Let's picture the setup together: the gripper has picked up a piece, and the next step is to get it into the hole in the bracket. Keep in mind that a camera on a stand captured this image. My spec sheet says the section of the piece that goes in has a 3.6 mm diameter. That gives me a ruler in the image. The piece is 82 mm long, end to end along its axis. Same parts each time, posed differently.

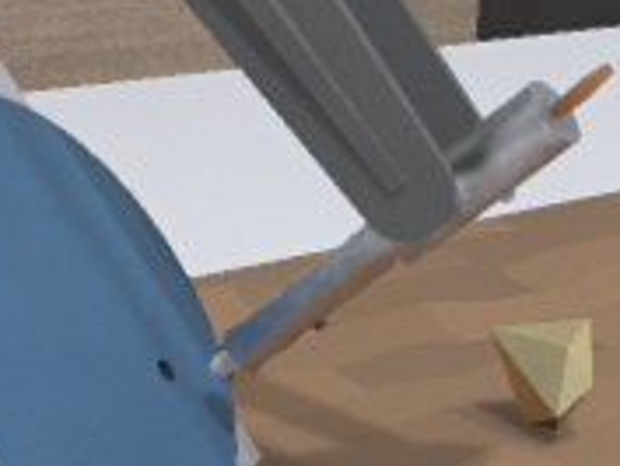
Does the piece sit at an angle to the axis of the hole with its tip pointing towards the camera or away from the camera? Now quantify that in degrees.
Away, 1°

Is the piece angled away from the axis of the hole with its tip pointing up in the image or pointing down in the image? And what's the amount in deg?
Down, 6°

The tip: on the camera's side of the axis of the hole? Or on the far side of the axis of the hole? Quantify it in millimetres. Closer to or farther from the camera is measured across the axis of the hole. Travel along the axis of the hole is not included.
Far side, 3 mm

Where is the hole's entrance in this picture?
[166, 370]

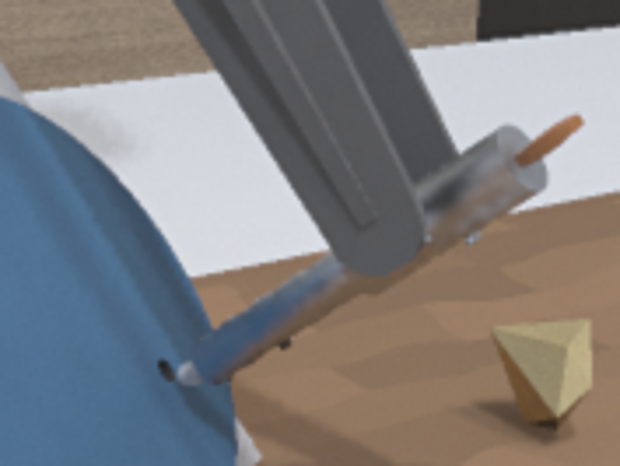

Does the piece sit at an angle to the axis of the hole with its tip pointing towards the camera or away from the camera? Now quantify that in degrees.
Away, 5°

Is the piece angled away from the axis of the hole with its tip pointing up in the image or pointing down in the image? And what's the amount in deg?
Down, 2°

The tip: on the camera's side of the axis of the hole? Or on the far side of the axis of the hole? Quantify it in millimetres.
Far side, 1 mm

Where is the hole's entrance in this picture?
[166, 370]
